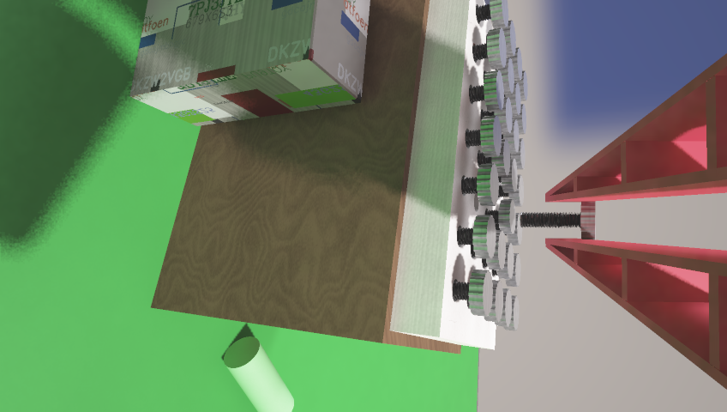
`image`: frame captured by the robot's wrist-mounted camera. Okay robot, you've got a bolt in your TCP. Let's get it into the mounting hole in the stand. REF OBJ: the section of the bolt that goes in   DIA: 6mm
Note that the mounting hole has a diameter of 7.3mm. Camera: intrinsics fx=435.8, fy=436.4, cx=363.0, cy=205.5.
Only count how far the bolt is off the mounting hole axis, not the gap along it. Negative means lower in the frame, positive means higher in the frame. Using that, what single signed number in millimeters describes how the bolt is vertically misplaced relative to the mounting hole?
-6.6 mm

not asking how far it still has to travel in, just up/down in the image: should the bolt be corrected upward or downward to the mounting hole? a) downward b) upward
b

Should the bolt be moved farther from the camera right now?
No

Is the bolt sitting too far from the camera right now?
Yes

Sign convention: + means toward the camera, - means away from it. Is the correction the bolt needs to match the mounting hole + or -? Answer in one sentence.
The correction is +.
